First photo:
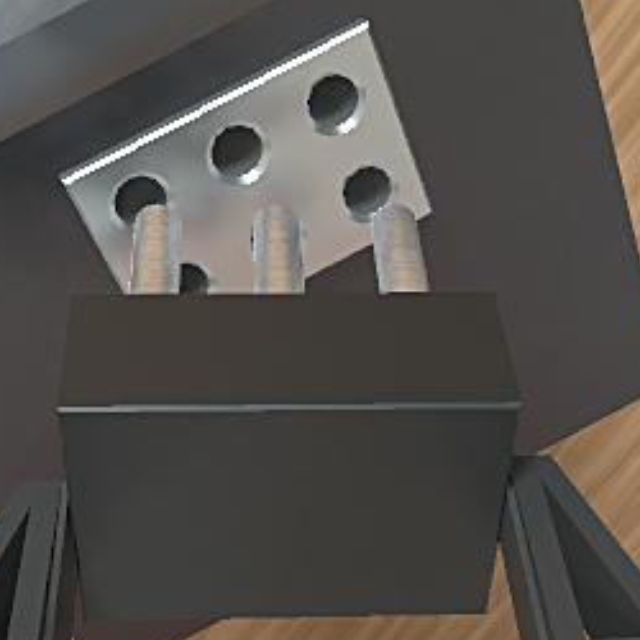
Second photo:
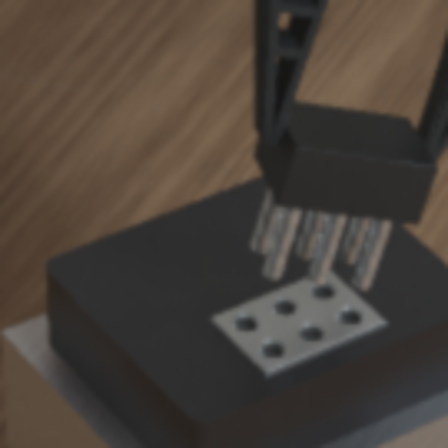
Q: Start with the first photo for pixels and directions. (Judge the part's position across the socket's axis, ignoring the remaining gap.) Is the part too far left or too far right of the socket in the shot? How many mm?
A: Left, 3 mm
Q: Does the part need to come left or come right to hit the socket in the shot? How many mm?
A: Right, 3 mm
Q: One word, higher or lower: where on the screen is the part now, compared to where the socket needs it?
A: lower
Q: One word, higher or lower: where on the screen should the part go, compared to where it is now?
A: higher
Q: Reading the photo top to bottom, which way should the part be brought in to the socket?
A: Toward the top
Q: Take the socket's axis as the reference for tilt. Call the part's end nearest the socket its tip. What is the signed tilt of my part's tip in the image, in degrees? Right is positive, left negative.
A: 16°
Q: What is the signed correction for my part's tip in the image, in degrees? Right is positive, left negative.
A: -16°
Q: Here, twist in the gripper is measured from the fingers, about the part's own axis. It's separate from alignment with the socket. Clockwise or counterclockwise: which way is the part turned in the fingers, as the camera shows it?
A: clockwise
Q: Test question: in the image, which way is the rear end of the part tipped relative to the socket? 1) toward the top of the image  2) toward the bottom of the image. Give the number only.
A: 2
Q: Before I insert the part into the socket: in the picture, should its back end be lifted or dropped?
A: Lifted
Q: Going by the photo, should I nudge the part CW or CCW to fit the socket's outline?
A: Nudge it 21° CCW.
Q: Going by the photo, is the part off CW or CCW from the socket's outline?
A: It's off 21° CW.
